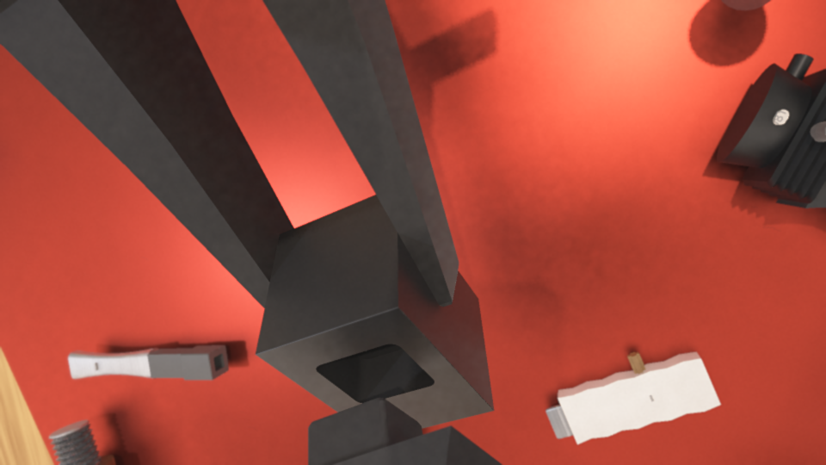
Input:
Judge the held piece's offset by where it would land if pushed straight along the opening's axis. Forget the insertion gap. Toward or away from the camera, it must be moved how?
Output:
Toward the camera
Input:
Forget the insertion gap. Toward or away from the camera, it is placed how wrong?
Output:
Too far away from the camera
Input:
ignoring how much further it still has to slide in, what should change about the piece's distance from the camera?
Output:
make it closer
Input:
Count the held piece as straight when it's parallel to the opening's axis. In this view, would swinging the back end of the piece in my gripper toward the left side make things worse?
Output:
No
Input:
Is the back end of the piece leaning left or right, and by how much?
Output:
Right, 6°
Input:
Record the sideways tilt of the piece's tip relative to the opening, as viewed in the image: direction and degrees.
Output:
Left, 6°
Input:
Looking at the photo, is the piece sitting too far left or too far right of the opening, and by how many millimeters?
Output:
Too far left, 1.5 mm
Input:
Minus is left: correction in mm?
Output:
1.5 mm
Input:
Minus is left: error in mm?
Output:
-1.5 mm
